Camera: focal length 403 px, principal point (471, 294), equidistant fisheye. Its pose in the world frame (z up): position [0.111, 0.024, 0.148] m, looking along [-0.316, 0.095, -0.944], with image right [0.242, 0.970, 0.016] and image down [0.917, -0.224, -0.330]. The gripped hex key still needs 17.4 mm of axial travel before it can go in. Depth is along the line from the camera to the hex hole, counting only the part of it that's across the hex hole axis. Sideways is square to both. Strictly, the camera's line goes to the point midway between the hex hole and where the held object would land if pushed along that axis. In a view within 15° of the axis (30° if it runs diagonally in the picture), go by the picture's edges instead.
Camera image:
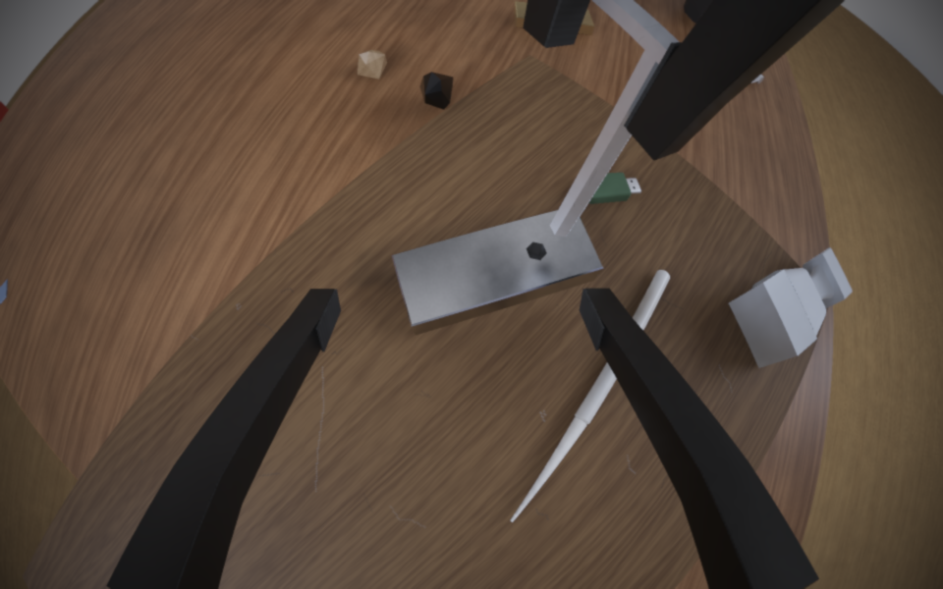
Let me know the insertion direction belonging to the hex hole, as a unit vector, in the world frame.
[0.00, 0.00, -1.00]
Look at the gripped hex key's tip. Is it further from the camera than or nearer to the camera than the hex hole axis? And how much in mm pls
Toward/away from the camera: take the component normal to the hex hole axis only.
further, 2 mm
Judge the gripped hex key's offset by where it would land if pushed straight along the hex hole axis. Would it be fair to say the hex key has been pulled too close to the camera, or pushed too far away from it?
pushed
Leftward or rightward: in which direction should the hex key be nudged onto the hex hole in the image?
Leftward
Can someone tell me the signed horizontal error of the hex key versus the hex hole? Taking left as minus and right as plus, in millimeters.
+5 mm
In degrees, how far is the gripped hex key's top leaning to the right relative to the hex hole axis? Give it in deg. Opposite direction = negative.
4.7
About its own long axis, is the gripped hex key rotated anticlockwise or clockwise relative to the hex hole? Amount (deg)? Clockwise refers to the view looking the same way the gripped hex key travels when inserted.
anticlockwise, 4.7°
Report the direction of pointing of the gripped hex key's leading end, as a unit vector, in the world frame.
[0.02, -0.12, -0.99]
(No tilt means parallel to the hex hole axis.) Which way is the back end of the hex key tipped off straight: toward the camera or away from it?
The back end is tipped away from the camera.
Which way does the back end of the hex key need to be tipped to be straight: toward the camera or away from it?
The back end needs to be tipped toward the camera.
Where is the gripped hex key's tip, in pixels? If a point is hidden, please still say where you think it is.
(559, 228)
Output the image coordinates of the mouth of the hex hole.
(536, 251)
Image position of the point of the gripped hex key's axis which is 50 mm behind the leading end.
(621, 124)
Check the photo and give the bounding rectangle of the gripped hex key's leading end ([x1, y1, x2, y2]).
[551, 220, 568, 236]
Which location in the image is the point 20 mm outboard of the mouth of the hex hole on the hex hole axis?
(546, 225)
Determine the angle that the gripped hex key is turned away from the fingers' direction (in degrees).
0.0°
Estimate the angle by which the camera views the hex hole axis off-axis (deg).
27.3°
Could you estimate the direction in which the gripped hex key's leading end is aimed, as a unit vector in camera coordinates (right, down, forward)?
[-0.13, 0.37, 0.92]
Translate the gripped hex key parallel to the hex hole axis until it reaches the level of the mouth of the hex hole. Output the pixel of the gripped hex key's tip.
(550, 250)
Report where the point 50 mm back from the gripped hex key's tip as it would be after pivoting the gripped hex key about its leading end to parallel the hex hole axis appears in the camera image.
(602, 128)
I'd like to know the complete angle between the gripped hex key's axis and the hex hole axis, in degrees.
7.0°
